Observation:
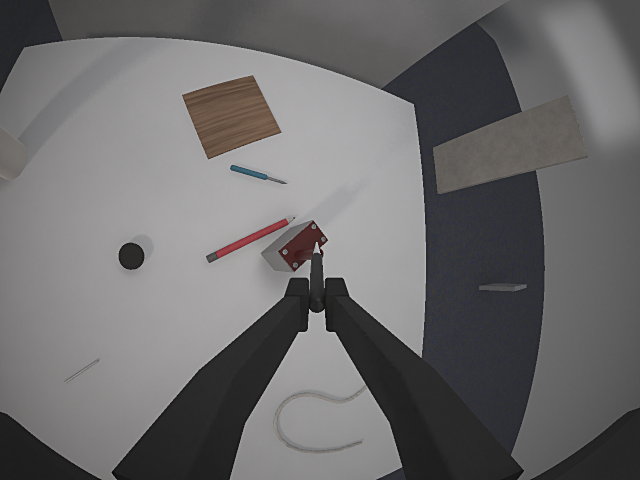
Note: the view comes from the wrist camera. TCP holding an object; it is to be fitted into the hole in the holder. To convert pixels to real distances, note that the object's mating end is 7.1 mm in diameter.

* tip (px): (316, 242)
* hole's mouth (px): (318, 253)
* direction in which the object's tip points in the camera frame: [-0.01, -0.24, 0.97]
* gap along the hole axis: 17.3 mm
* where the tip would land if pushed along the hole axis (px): (309, 243)
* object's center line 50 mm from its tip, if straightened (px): (344, 238)

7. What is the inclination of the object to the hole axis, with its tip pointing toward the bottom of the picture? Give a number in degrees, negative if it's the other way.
-16

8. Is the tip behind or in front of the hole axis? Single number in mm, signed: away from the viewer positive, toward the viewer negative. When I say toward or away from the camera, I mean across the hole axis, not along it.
-8.9

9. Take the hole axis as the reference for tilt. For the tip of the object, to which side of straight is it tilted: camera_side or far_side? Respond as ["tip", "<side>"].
["tip", "far_side"]

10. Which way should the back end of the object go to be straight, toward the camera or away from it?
Away from the camera, by 27°.
